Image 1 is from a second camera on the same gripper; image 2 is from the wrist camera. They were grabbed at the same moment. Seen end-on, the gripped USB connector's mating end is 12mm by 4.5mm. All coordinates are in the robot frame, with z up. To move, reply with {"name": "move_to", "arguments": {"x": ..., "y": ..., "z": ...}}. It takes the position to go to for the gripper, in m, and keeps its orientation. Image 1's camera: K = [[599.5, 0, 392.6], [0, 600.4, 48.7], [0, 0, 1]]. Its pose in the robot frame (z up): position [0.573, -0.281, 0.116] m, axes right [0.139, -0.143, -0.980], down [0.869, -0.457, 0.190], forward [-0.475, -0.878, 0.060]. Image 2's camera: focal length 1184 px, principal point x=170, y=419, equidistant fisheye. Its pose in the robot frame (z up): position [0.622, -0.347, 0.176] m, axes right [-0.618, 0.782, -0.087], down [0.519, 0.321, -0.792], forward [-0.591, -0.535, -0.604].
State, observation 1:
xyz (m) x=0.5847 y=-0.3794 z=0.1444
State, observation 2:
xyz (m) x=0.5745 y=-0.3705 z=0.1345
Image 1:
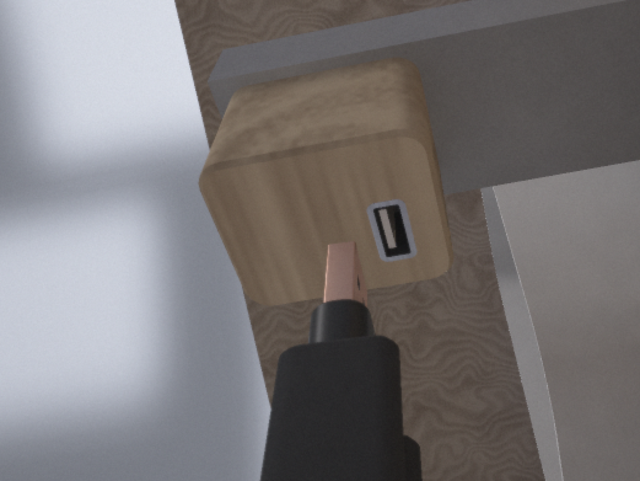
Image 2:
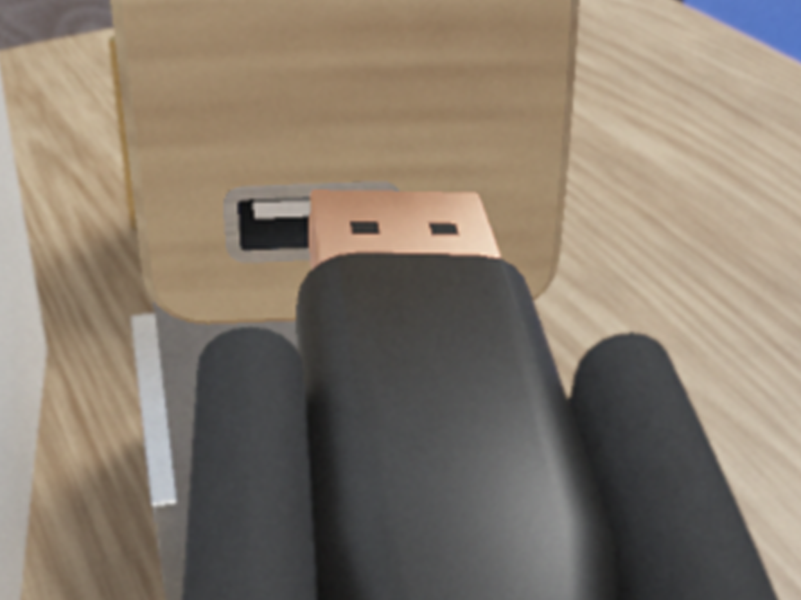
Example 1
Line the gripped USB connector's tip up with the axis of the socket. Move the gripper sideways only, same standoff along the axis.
{"name": "move_to", "arguments": {"x": 0.5776, "y": -0.3748, "z": 0.1278}}
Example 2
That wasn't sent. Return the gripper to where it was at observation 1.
{"name": "move_to", "arguments": {"x": 0.5847, "y": -0.3794, "z": 0.1444}}
